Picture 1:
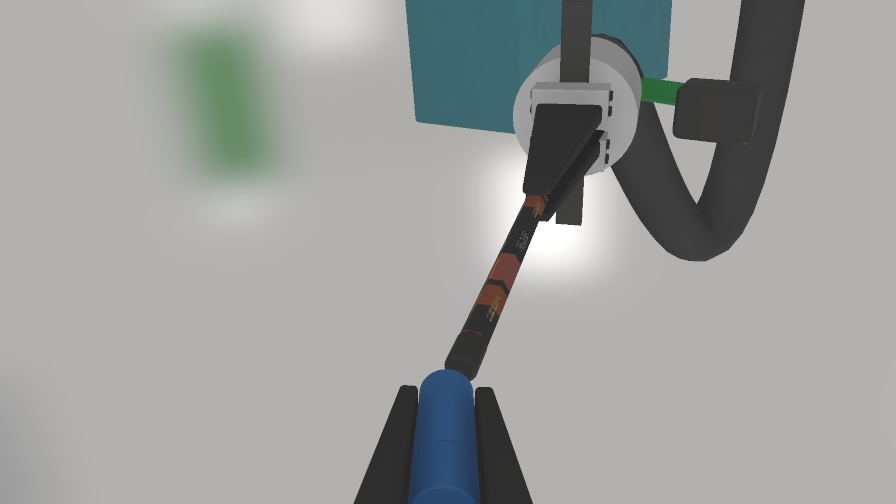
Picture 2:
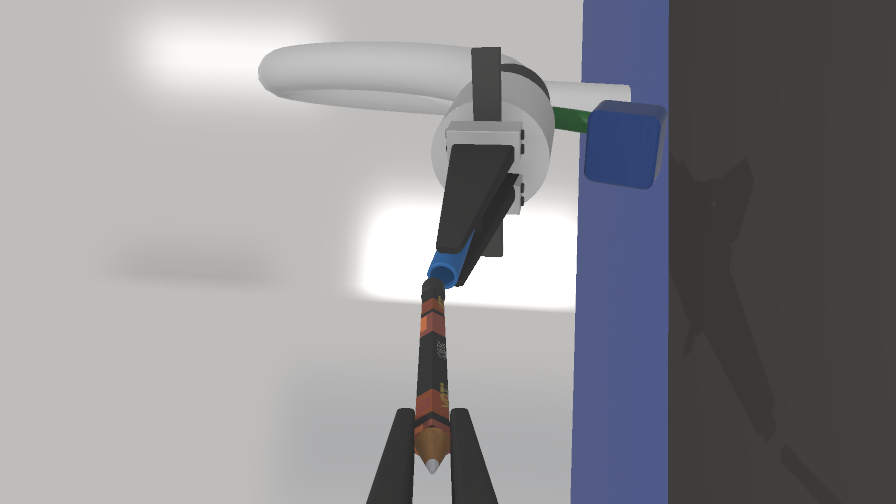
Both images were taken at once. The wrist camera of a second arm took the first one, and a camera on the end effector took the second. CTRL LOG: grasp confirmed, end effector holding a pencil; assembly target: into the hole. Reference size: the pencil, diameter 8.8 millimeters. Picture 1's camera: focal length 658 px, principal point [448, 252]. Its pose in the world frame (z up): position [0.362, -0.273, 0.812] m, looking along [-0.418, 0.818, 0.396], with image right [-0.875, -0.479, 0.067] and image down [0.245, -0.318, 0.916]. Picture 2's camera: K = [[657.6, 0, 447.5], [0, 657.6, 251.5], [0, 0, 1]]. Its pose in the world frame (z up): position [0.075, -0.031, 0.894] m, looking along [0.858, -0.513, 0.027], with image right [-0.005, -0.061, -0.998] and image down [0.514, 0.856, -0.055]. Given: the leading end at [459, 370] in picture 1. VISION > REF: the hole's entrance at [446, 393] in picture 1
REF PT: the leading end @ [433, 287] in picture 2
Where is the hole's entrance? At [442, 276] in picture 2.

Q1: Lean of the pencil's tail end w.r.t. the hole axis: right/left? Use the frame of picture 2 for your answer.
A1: Right
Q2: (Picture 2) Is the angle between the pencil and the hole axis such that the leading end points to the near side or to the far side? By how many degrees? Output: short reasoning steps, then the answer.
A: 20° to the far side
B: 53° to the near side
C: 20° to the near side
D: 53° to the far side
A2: Leading end at [433, 287]
50 mm back along its center line: [433, 334]
If it were straight, that would be at [400, 373]
The difference has a component of 40.9 px to the near side
At about 2.45 px/mm, that's 40.9 / 2.45 = 16.7 mm
Its tail end leans asin(16.7 / 50) = 20° that way, so its leading end points to the far side
Answer: A
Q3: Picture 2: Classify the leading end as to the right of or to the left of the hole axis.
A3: Left
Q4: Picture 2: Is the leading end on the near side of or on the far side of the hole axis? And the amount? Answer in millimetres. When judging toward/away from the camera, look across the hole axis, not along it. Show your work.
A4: Picture 2: leading end at [433, 287], hole at [442, 276]
Picture 1: leading end at [459, 370], hole at [446, 393]
Let g be the gap along the axis, d the offset away from picture 2's camera, and s the offset to the right in picture 2
s ≈ -1.7 mm
In picture 2 it looks 5.2 mm out along the axis: 0.56 g + 0.83 d = 5.2
In picture 1 it looks 5.7 mm out along the axis: 0.46 g - 0.32 d + 0.83 s = 5.7
Solving: g = 13.5 mm, d = -2.8 mm
Answer: 2.8 mm to the near side
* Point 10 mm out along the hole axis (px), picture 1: [446, 374]
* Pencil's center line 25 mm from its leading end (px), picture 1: [483, 317]
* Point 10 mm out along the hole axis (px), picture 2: [437, 290]
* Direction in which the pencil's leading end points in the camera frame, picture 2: [-0.02, -0.23, 0.97]
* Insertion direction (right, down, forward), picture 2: [0.19, -0.49, 0.85]
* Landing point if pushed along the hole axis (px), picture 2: [440, 269]
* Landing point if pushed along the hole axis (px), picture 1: [460, 395]
